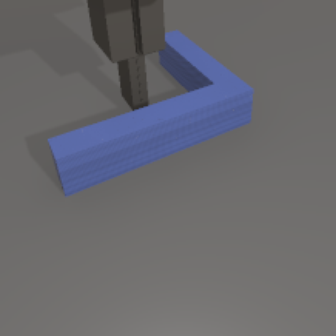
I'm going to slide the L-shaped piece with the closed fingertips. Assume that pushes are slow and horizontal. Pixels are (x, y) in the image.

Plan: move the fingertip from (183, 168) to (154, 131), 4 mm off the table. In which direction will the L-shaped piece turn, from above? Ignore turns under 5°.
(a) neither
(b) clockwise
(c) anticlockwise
b
